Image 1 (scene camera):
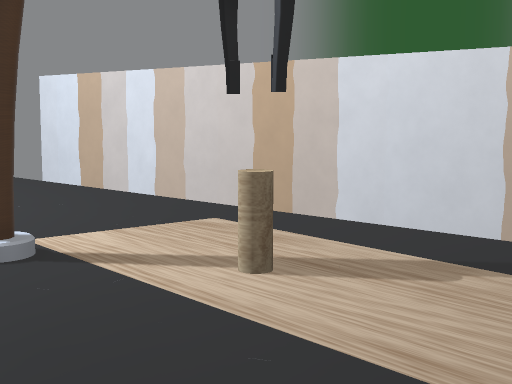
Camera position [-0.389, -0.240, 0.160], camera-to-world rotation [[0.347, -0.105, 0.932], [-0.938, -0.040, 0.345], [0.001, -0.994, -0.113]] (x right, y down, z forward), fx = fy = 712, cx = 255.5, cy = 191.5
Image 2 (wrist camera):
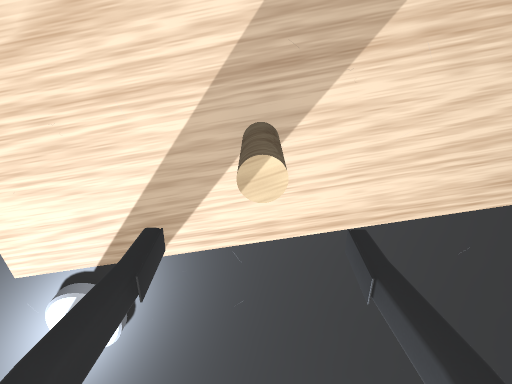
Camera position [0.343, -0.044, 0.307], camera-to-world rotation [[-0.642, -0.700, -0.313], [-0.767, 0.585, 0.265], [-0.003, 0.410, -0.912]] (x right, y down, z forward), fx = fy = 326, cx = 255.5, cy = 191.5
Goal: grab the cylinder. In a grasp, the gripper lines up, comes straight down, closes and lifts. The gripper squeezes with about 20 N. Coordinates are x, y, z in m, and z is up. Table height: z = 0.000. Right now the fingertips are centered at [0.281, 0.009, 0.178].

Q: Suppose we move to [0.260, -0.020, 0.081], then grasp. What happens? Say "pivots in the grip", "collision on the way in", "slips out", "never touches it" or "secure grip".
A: collision on the way in

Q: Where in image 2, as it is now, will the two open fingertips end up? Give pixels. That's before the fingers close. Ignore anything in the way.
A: [247, 163] and [362, 164]

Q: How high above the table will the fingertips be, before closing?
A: 0.081 m

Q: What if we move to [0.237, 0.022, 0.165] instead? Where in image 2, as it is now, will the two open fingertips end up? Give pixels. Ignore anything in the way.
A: [211, 291] and [364, 293]

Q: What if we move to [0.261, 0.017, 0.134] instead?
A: [196, 227] and [333, 228]
